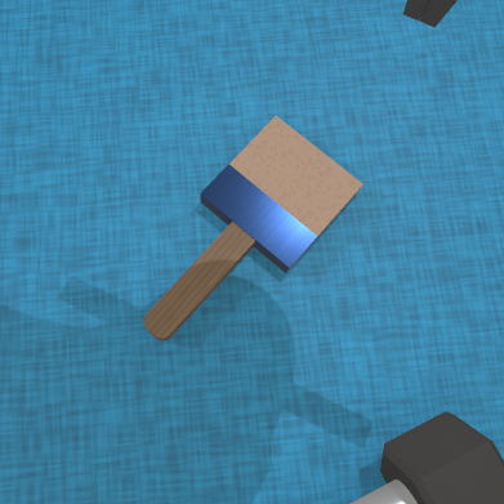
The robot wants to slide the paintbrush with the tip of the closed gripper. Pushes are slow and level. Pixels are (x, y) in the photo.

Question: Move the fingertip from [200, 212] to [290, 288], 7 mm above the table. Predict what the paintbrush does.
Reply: It slides, and turns counterclockwise by about 45° (seen from above).
